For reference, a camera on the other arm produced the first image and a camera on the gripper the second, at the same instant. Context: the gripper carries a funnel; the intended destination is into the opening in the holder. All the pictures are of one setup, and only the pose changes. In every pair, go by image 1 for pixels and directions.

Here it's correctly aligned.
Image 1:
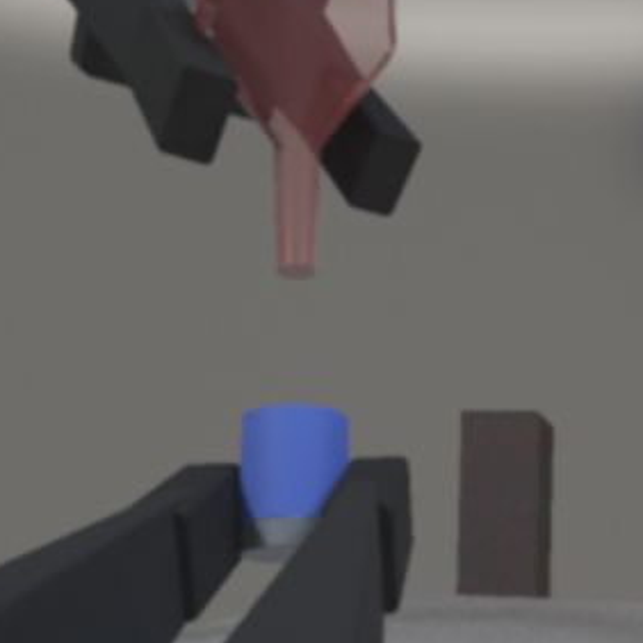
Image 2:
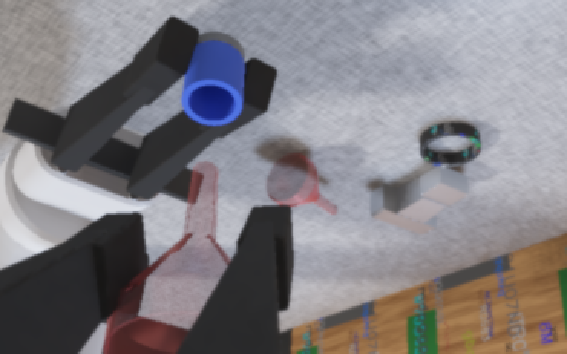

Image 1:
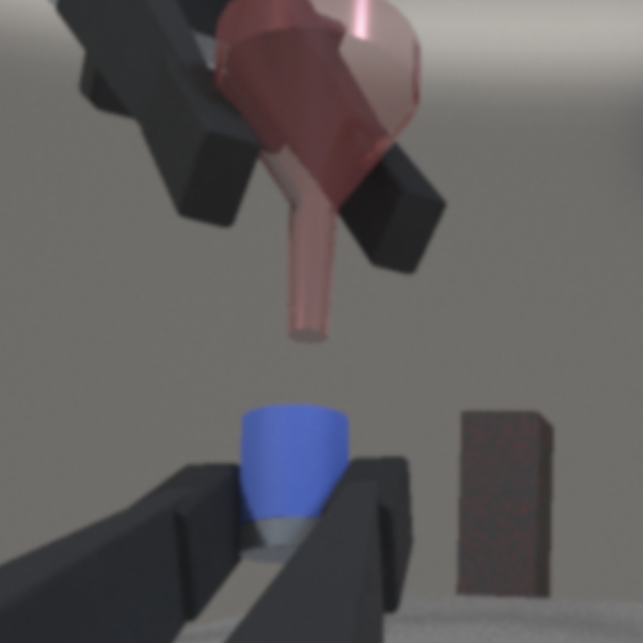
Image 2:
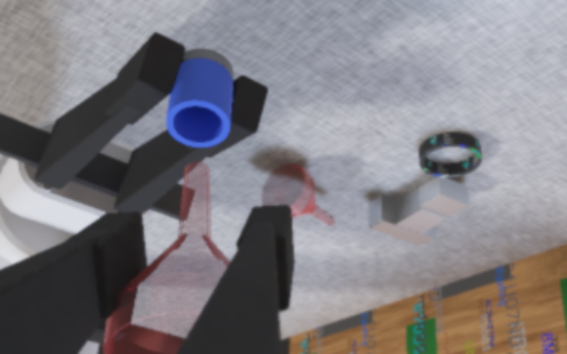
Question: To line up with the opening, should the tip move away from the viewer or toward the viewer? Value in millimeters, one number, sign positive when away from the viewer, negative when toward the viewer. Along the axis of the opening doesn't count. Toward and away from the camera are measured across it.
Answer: 3.5

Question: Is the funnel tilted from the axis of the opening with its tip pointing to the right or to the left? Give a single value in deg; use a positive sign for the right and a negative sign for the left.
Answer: -2
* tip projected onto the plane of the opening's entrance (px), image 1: (307,414)

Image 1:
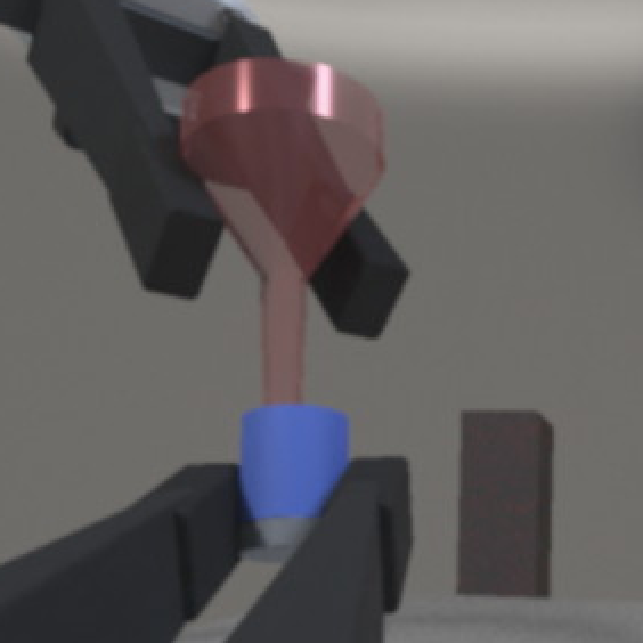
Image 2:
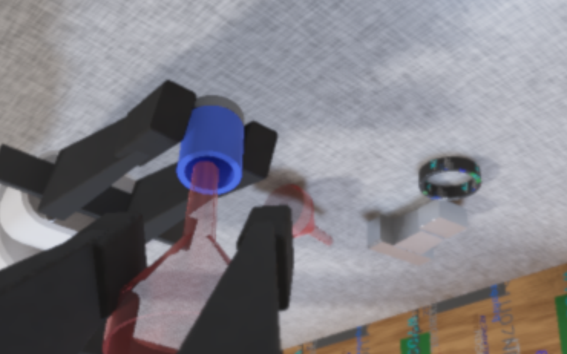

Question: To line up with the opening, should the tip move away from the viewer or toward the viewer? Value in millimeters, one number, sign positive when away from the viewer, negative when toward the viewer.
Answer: -4.2

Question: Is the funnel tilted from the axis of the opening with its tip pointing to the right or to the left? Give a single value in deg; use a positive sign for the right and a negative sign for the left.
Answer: 0
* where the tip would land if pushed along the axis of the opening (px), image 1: (282,426)

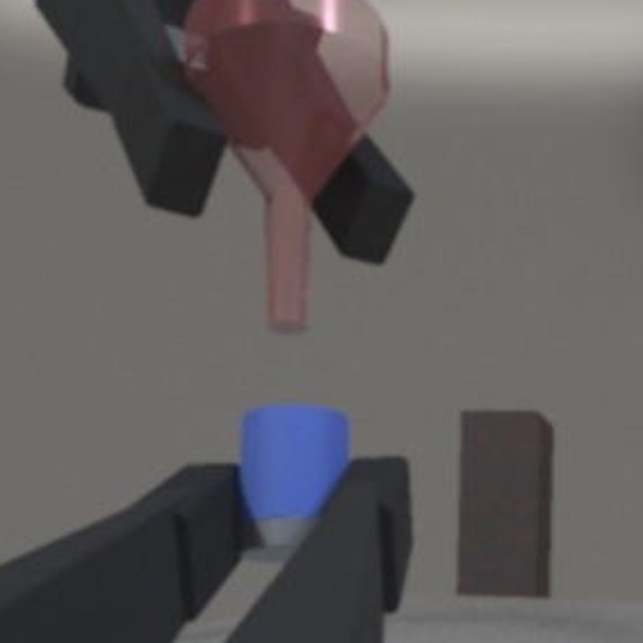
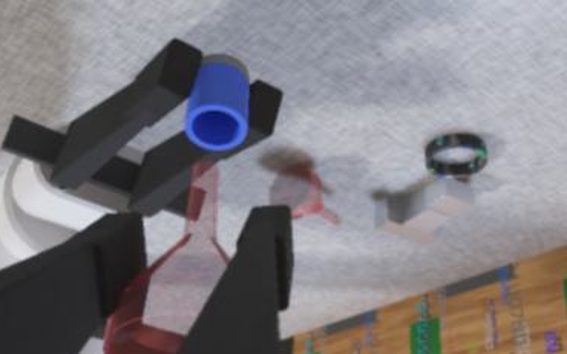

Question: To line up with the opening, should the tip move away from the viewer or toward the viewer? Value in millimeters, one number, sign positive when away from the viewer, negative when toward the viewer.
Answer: 0.4

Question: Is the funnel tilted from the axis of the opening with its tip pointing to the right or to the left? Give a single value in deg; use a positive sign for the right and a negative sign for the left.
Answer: 0
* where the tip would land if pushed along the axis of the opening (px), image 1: (286,419)

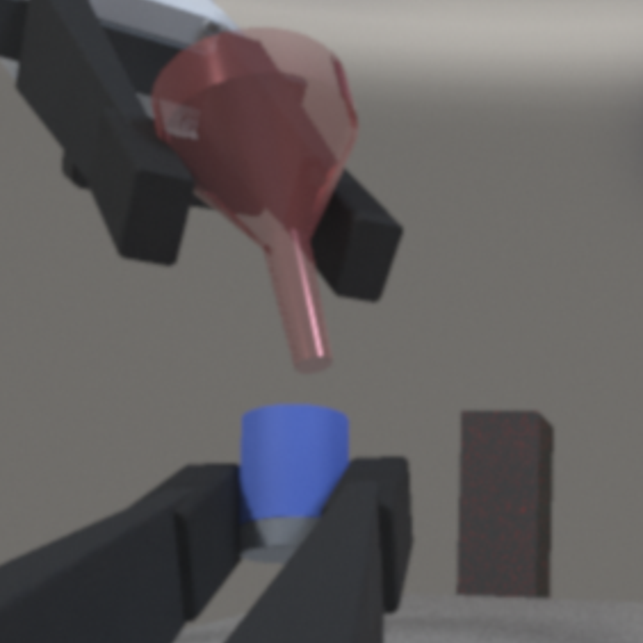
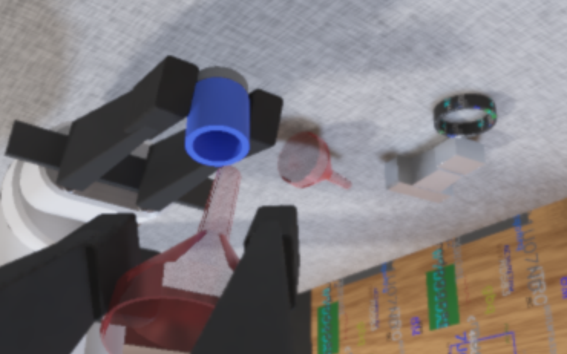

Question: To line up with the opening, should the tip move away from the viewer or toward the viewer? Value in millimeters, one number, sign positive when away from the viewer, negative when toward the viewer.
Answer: -1.5

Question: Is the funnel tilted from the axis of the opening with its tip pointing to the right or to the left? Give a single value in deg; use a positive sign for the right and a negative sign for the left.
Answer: 12
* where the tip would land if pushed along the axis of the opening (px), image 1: (313,422)

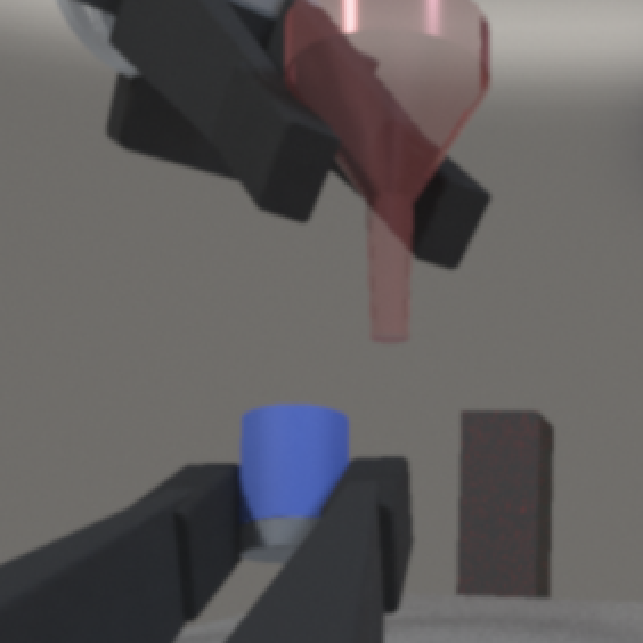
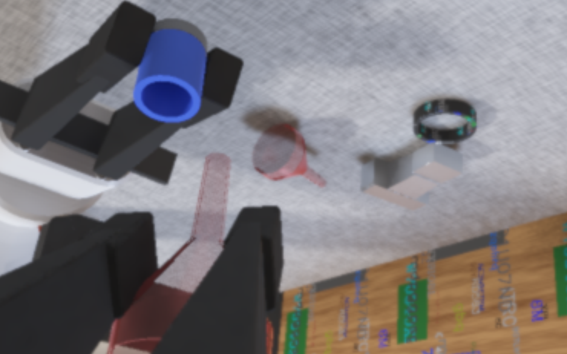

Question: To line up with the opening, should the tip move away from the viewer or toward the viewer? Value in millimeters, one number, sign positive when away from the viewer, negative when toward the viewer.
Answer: -0.2

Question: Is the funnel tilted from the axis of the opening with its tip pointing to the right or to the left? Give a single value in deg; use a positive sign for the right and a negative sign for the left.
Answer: 0
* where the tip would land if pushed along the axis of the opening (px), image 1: (391,420)
